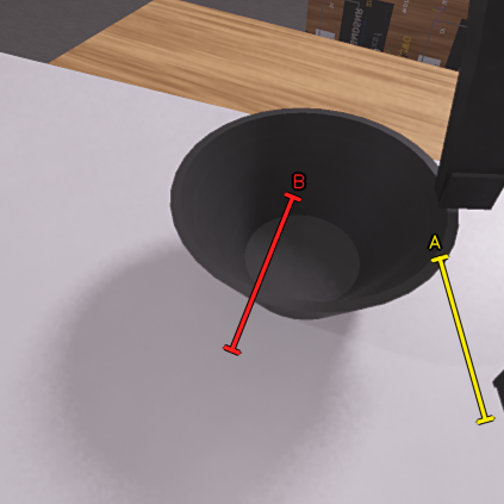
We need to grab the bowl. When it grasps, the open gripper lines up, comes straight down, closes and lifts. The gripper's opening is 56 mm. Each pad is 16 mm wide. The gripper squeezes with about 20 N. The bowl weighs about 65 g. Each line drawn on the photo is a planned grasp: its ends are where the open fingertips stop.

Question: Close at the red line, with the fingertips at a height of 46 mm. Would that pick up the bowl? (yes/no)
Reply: no
